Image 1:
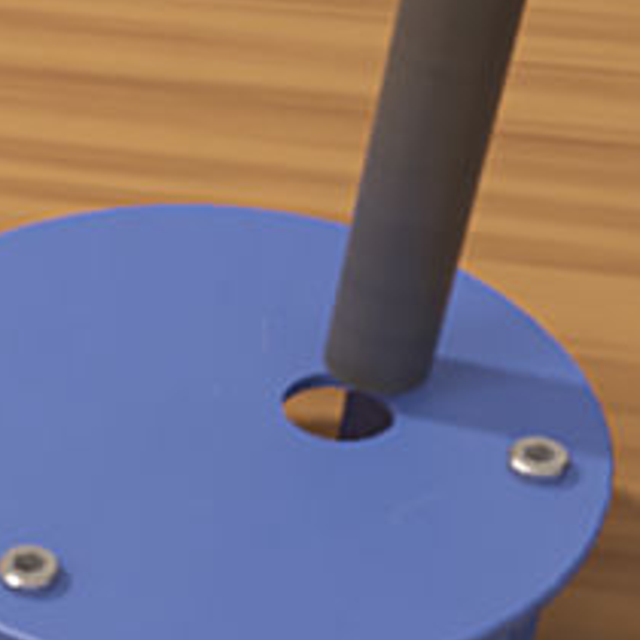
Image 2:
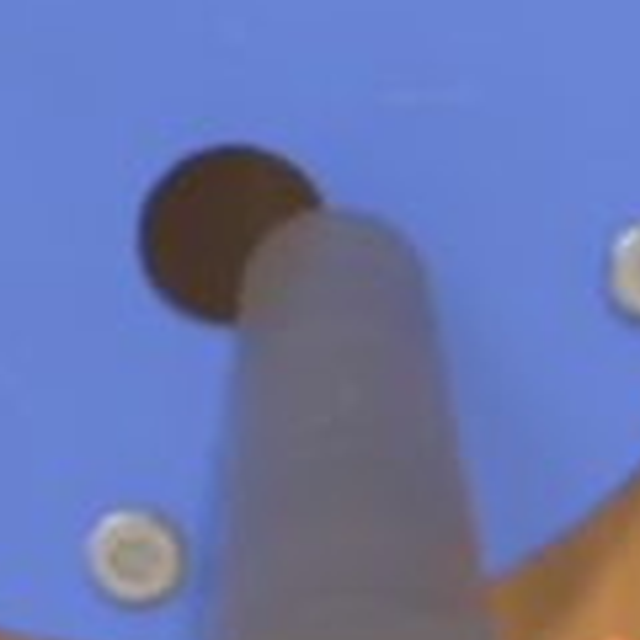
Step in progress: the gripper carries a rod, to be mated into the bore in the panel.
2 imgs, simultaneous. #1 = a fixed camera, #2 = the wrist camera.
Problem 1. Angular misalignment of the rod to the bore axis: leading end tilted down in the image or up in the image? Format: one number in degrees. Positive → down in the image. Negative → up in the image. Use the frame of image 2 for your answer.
-2.4
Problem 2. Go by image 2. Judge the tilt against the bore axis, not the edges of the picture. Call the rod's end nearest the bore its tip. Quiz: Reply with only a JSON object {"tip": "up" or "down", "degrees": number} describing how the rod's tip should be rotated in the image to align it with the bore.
{"tip": "down", "degrees": 2.4}
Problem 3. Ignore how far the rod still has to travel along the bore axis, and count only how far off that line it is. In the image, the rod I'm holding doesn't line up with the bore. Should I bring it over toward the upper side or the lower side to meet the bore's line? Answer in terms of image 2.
upper
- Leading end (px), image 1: [376, 361]
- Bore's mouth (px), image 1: [339, 406]
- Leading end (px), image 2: [335, 299]
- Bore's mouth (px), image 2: [234, 240]
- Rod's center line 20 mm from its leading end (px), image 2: [341, 413]
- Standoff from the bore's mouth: 1.9 mm
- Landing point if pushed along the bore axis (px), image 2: [335, 291]
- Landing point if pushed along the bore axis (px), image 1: [374, 376]
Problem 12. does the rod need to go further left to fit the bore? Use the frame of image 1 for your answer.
yes
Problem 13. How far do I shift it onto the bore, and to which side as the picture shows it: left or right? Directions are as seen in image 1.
3.0 mm to the left
